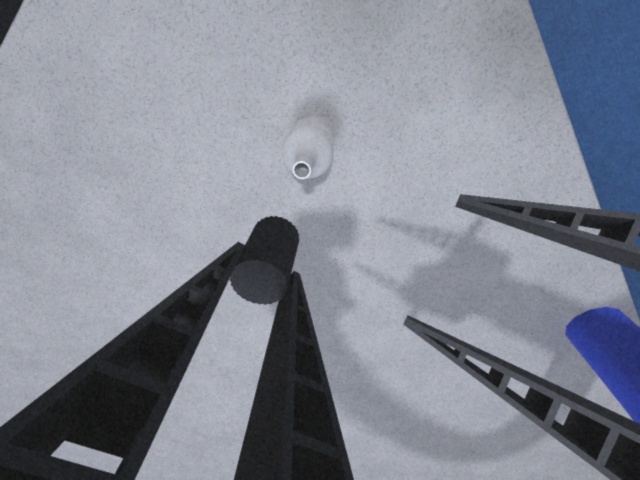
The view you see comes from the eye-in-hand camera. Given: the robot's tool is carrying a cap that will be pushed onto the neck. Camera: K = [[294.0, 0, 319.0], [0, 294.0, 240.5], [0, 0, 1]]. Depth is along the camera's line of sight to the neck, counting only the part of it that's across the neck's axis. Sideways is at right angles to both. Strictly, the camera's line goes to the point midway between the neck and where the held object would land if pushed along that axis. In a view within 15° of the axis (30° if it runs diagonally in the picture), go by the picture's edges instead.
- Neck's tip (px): (301, 170)
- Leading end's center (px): (276, 236)
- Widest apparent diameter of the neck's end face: 19 px
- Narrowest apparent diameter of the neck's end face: 18 px
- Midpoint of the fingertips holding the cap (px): (264, 267)
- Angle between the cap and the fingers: 7.4°
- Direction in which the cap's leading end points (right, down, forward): [0.08, -0.54, 0.84]
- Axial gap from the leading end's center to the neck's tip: 86 mm
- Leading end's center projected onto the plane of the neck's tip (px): (300, 168)
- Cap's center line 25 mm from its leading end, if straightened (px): (262, 274)
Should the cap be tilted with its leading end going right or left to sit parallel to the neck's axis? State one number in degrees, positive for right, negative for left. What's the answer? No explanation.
-0.4
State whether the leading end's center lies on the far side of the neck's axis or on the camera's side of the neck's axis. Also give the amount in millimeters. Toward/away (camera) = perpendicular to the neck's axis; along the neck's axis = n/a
Camera's side, 1 mm
